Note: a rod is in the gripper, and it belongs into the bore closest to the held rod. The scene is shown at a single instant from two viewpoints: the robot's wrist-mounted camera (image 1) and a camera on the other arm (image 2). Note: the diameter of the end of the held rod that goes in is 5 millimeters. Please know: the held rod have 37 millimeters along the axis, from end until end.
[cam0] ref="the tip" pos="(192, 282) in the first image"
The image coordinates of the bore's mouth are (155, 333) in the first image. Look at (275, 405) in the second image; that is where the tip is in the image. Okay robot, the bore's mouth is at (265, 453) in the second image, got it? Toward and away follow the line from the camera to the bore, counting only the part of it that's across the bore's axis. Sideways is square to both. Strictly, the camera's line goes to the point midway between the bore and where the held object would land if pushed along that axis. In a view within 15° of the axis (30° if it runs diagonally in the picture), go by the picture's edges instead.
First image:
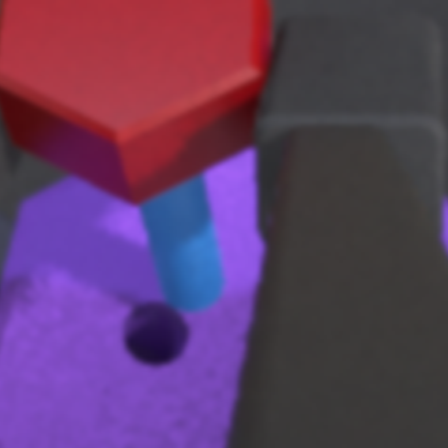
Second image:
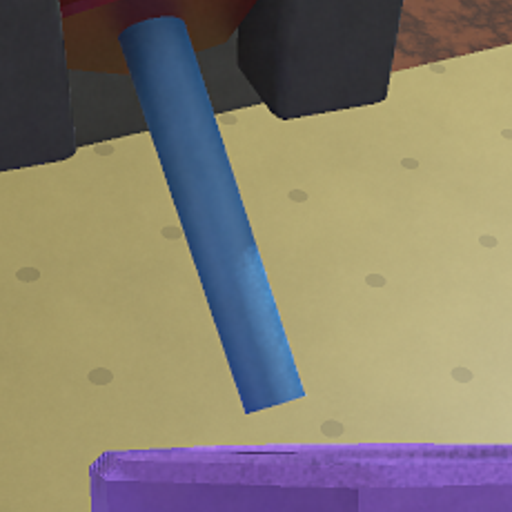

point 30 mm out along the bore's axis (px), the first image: (231, 177)
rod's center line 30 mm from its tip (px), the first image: (143, 70)
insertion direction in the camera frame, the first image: [-0.28, 0.49, 0.83]
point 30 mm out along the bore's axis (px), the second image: (253, 34)
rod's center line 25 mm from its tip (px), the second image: (167, 79)
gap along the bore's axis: 3.7 mm
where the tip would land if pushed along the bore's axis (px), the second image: (276, 451)
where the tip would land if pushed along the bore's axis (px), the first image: (184, 298)

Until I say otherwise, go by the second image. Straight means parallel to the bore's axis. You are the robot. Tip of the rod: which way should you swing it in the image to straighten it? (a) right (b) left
b

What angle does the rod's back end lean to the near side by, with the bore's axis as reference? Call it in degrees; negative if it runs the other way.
1

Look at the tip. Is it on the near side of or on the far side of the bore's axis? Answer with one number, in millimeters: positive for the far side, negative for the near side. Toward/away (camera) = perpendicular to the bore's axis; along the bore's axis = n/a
3.6

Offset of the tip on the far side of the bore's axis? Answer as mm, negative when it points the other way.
3.6

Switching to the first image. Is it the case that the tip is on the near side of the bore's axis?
no

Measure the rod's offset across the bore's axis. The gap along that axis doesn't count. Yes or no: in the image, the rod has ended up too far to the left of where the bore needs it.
No

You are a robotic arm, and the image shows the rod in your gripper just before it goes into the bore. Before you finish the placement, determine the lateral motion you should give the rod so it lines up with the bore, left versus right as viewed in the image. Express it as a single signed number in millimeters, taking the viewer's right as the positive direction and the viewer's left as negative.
-0.8 mm
